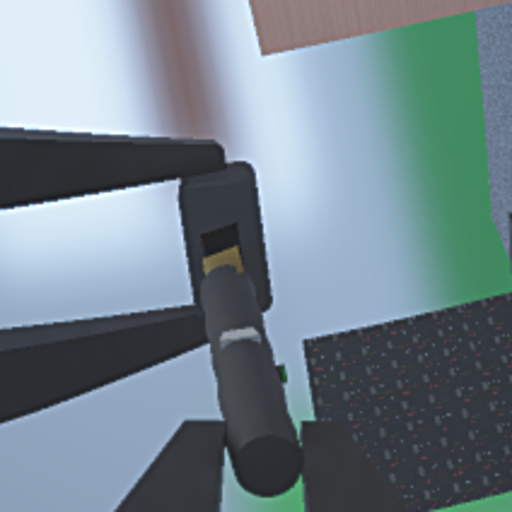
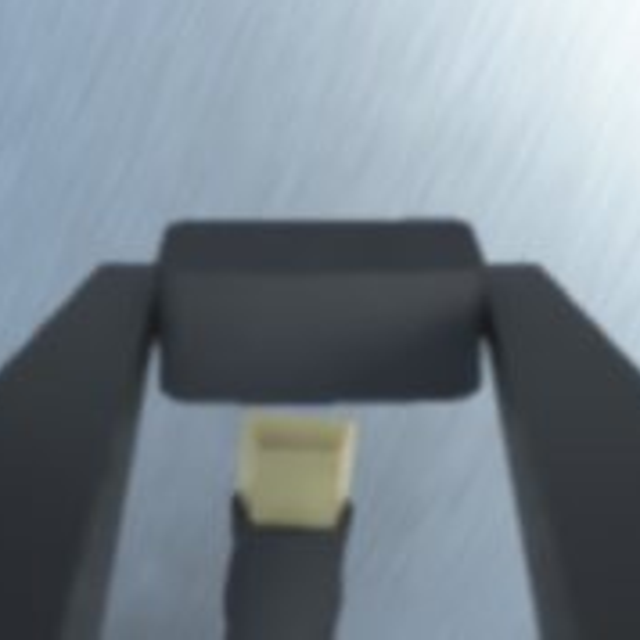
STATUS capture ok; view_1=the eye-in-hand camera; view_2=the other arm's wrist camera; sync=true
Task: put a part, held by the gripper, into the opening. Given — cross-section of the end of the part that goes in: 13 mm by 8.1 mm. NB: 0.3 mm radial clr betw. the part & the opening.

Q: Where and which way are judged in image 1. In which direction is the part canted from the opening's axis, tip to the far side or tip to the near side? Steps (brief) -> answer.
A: Tip at (223, 273)
50 mm back along its center line: (250, 391)
If it were straight, that would be at (225, 375)
The difference has a component of 18.0 px to the far side
At about 4.77 px/mm, that's 18.0 / 4.77 = 3.8 mm
Its rear end leans asin(3.8 / 50) = 4° that way, so its tip points to the near side
=> near side
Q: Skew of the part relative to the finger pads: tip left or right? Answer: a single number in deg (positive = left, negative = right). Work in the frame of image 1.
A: 8
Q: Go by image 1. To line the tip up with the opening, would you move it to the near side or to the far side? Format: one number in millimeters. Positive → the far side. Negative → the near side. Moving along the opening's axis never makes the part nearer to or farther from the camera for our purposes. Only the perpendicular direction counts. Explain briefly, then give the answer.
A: Image 1: tip at (223, 273), opening at (222, 251)
Image 2: tip at (299, 433), opening at (321, 377)
Let g be the gap along the axis, d the offset away from image 1's camera, and s the offset to the right in image 1
s ≈ 0.1 mm
In image 1 it looks 4.9 mm out along the axis: 0.35 g + 0.94 d = 4.9
In image 2 it looks 6.8 mm out along the axis: 0.91 g + 0.06 d - 0.41 s = 6.8
Solving: g = 7.4 mm, d = 2.5 mm
=> -2.5
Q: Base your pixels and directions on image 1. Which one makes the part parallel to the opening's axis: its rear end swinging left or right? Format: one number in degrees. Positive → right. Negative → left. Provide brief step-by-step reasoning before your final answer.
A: Tip at (223, 273)
50 mm back along its center line: (250, 391)
If it were straight, that would be at (225, 375)
The difference has a component of 24.8 px right
At about 5.64 px/mm, that's 24.8 / 5.64 = 4.4 mm
Its rear end leans asin(4.4 / 50) = 5° that way, so its tip points left
=> -5
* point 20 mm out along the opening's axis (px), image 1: (222, 284)
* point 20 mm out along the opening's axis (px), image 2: (322, 524)
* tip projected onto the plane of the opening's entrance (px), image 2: (299, 377)
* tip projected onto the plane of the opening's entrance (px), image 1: (222, 261)
